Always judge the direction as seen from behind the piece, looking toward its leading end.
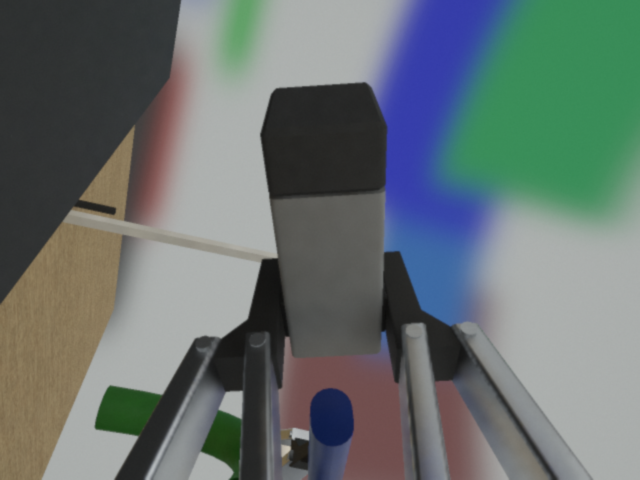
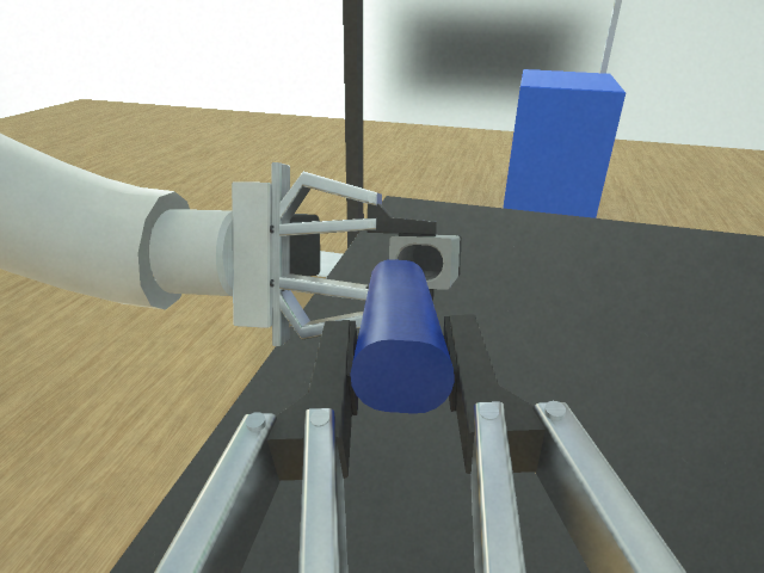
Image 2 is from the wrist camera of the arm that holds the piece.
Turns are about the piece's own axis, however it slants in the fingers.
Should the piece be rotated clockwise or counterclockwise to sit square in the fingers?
Counterclockwise
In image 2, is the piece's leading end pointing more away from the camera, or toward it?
Away
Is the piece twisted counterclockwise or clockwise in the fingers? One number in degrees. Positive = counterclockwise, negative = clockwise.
-6
